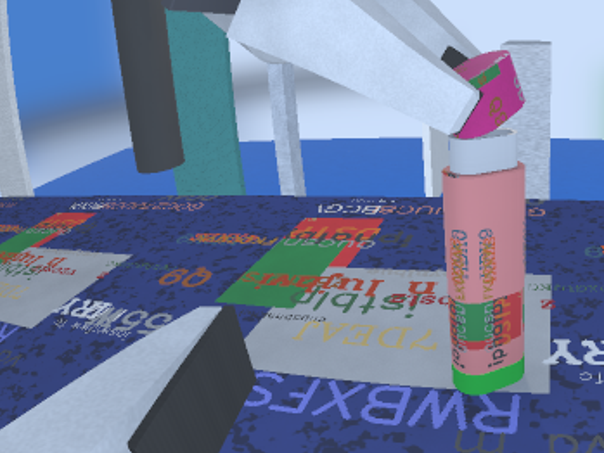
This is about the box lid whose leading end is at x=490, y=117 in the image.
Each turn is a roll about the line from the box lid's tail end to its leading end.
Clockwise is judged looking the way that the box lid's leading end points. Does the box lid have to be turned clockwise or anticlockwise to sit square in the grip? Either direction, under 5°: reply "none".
anticlockwise
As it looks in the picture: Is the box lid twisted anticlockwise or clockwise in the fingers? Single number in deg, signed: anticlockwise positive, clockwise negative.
-23
